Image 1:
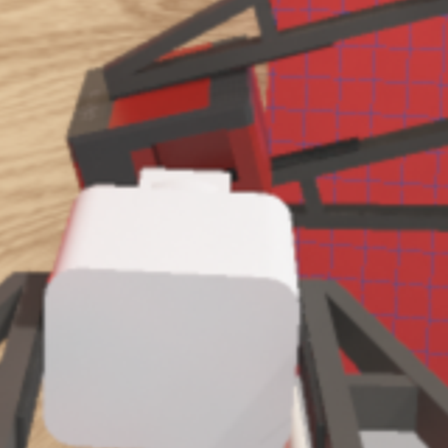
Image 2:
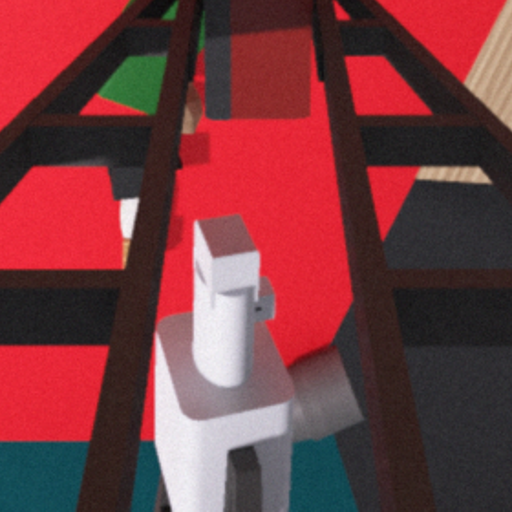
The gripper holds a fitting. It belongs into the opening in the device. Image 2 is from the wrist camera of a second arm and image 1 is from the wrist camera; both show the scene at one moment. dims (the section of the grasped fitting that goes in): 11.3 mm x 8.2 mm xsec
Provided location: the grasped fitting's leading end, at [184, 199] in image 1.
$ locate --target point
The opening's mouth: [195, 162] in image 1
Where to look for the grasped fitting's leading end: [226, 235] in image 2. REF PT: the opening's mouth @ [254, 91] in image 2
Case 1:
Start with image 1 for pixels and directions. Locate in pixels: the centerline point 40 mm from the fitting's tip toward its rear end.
[172, 328]

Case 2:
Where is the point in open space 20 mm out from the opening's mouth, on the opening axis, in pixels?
[191, 214]

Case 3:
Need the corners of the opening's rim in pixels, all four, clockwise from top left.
[150, 144], [226, 128], [239, 181], [164, 197]

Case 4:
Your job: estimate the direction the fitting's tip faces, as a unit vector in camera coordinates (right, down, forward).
[0.04, -0.28, 0.96]

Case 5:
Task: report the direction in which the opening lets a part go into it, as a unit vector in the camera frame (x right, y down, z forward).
[0.04, -0.32, 0.95]

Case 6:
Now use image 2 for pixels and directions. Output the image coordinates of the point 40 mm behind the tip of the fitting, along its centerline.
[220, 432]

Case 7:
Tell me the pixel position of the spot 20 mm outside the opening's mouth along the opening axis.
[254, 200]

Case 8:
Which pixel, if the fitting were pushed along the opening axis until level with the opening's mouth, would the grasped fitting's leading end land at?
[225, 93]

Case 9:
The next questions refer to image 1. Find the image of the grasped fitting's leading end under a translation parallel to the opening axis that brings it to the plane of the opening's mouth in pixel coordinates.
[190, 132]

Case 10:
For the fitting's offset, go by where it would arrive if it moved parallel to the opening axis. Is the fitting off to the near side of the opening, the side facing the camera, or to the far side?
near

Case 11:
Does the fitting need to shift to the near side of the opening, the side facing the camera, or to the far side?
far

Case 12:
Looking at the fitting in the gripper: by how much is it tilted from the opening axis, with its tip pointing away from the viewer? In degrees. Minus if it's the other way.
2

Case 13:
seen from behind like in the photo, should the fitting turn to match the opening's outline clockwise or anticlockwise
anticlockwise

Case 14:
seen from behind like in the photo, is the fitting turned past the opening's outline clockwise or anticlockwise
clockwise

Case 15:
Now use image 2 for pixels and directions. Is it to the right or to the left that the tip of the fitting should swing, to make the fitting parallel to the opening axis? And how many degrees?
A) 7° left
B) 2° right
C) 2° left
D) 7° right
C

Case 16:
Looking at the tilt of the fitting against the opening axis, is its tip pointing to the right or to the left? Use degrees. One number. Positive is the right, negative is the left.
2

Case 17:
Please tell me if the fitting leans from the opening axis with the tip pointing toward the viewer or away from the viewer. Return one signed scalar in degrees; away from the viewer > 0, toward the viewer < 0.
0
